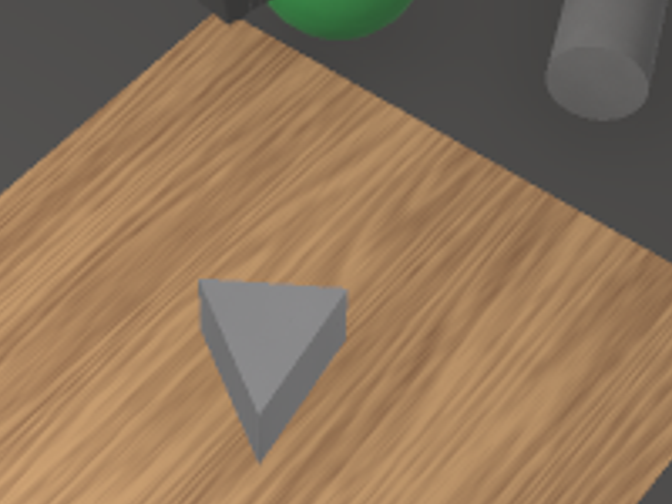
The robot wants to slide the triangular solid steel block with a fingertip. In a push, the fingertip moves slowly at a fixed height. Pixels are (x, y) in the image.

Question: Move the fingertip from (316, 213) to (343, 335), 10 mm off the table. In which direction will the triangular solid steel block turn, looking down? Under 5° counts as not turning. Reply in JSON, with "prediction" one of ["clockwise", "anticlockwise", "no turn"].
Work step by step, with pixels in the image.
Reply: In the image, it goes mostly down.
The center of mass is at (268, 351). Projected to the push's height, it's at (268, 359).
The push's line passes right of the center of mass.
Pushing down, right of the center of mass, turns it clockwise.
Answer: {"prediction": "clockwise"}
